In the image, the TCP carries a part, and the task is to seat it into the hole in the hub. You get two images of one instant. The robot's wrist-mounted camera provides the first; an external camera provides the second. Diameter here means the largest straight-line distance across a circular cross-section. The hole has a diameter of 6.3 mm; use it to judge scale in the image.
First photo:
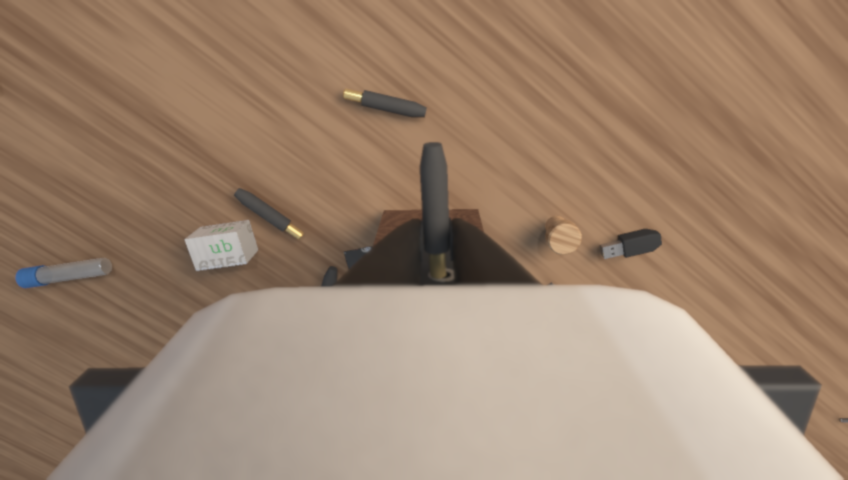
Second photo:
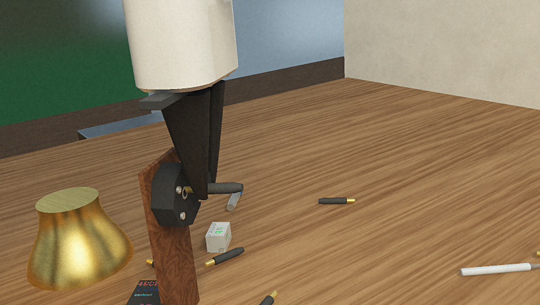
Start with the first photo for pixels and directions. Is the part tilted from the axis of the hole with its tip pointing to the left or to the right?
Right
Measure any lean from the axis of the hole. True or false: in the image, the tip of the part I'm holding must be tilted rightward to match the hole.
False
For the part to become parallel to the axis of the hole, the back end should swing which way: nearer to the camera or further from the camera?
Further
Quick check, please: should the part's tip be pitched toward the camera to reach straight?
Yes
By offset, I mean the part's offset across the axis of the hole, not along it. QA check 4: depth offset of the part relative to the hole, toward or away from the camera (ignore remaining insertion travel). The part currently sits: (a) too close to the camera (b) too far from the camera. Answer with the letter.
a
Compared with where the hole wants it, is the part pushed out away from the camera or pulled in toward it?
Pulled in
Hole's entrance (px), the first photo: [442, 274]
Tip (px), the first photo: [438, 276]
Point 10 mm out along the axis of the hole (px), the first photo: [442, 248]
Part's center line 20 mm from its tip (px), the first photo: [435, 224]
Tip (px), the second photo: [185, 189]
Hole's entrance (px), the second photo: [185, 192]
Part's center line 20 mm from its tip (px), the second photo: [209, 188]
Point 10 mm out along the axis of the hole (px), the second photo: [196, 193]
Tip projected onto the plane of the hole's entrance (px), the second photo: [185, 189]
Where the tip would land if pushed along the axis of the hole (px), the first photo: [438, 277]
